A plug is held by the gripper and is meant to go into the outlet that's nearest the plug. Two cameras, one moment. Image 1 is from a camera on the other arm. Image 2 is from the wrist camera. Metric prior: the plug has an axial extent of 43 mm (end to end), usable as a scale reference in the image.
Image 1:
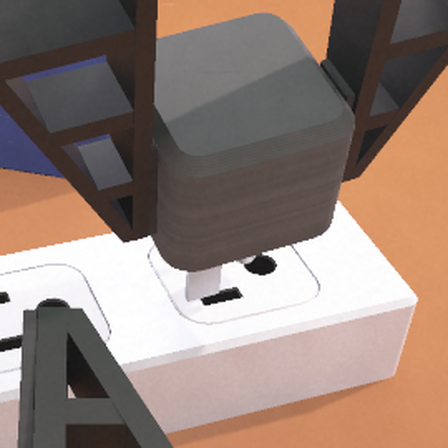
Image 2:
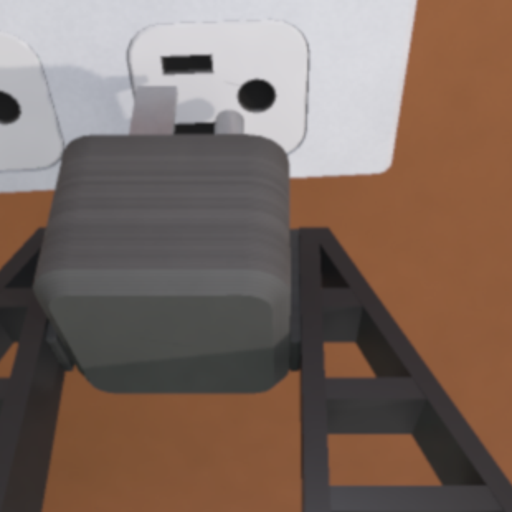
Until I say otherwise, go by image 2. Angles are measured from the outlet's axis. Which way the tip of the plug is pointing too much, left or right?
It points too much to the right.
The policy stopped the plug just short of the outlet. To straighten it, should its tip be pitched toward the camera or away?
Its tip should be pitched away from the camera.
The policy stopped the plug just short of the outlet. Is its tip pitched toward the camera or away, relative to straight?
Its tip is pitched toward the camera.
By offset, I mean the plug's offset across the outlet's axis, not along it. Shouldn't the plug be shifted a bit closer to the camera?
Yes
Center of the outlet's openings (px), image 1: (232, 270)
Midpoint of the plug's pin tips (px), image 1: (214, 264)
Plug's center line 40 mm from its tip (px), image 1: (231, 96)
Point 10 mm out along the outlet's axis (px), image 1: (237, 229)
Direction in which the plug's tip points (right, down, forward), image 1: [0.04, 0.54, 0.84]
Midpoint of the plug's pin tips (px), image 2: (194, 118)
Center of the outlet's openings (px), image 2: (221, 97)
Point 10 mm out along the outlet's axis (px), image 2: (223, 133)
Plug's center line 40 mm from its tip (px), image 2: (174, 329)
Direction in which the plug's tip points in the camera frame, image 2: [0.00, -0.85, 0.53]
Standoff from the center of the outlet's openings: 4 mm
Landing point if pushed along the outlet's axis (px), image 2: (194, 105)
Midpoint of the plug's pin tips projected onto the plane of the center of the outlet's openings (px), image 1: (212, 279)
